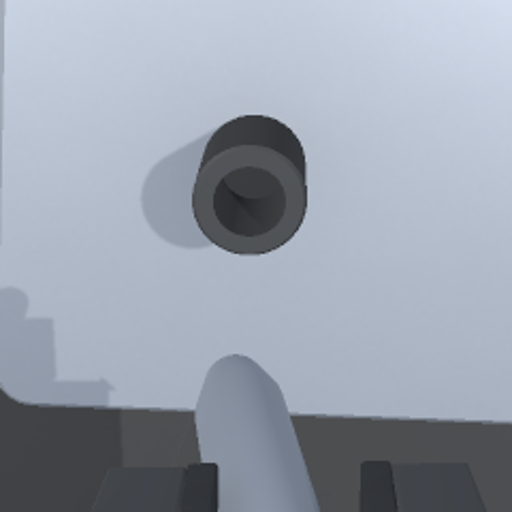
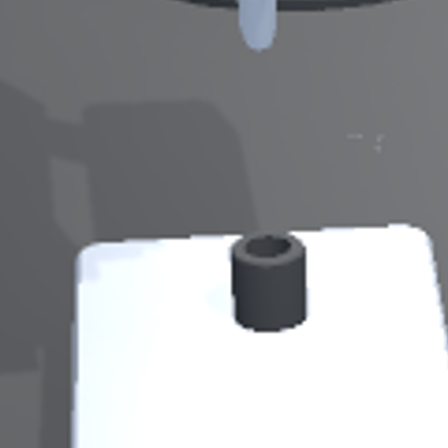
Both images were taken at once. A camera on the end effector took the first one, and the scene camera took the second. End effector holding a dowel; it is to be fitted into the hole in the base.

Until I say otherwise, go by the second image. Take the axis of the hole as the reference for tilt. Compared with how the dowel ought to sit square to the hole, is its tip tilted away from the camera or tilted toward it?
Away from the camera

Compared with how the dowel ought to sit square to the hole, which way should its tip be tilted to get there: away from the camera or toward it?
Toward it
